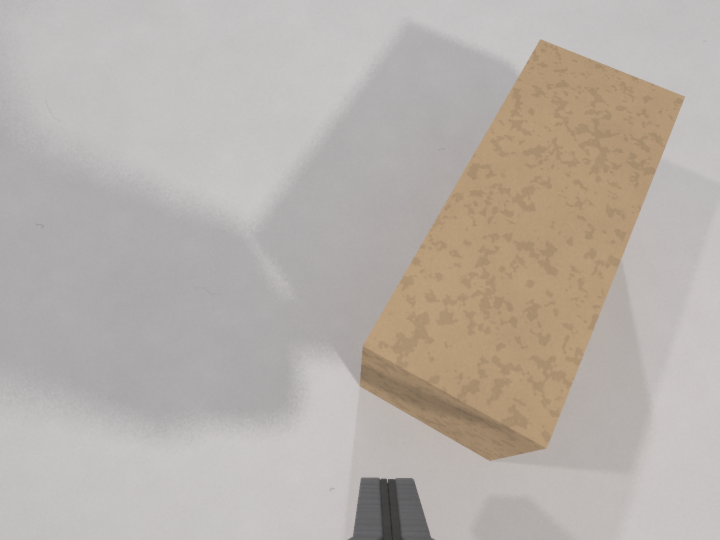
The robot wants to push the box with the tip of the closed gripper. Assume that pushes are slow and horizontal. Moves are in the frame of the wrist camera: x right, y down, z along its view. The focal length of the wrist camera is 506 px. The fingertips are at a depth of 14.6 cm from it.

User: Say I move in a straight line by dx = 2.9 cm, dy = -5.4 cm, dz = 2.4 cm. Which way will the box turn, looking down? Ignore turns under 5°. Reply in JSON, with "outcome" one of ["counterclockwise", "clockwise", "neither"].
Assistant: {"outcome": "neither"}

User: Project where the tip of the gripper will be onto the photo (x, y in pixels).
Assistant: (469, 307)
